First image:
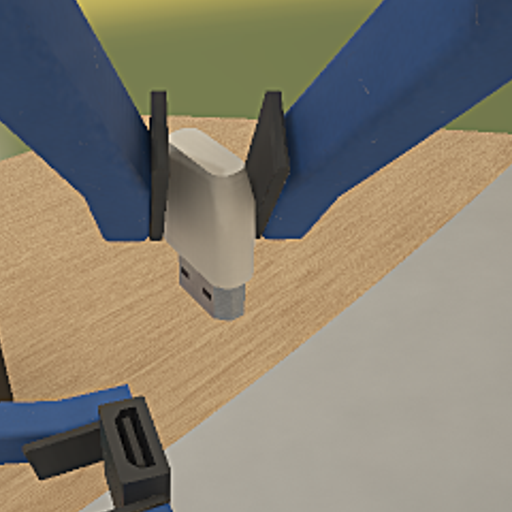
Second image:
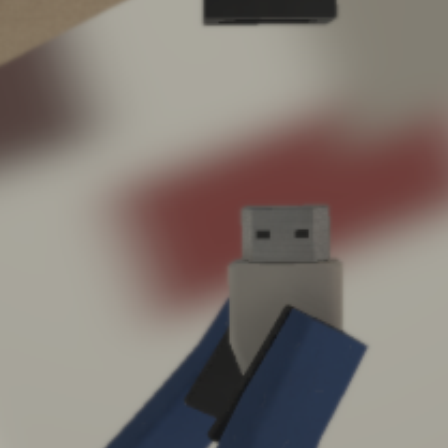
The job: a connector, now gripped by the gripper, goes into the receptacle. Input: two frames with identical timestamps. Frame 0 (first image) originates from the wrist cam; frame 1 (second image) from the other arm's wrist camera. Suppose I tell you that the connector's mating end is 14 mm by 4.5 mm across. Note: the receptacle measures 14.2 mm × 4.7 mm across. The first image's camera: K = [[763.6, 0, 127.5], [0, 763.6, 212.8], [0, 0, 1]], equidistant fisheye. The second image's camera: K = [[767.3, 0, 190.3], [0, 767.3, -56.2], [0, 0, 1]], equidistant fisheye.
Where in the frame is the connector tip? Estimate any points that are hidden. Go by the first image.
(207, 297)
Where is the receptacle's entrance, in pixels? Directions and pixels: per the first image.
(133, 437)
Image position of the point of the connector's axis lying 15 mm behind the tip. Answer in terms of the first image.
(206, 225)
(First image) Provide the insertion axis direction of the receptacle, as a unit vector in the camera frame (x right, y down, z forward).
[0.03, 0.80, 0.60]
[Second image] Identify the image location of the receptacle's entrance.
(268, 21)
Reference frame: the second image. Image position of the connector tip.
(284, 206)
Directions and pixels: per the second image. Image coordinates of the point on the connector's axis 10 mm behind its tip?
(285, 267)
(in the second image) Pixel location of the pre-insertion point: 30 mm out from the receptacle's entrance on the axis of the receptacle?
(269, 229)
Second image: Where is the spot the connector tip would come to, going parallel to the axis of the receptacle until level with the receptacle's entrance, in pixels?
(283, 31)
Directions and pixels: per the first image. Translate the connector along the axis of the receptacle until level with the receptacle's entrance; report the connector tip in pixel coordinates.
(201, 404)
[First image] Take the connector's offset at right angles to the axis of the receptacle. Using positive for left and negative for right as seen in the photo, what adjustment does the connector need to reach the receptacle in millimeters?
+12.7 mm
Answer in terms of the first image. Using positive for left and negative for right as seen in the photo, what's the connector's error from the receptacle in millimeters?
-12.7 mm
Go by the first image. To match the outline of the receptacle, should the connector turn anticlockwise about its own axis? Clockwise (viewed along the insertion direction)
no
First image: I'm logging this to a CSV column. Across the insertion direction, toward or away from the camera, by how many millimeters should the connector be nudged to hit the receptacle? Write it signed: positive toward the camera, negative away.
8.0
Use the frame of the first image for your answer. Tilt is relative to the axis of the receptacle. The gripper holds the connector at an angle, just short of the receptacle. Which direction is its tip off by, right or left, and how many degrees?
Right, 2.7 degrees
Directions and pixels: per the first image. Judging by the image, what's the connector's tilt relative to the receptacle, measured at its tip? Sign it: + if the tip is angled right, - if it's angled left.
2.7°
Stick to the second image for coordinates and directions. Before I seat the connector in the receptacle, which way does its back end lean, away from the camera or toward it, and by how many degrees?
Toward the camera, by 2.5 degrees.
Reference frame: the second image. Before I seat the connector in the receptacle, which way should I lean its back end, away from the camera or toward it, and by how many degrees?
Away from the camera, by 2.5 degrees.
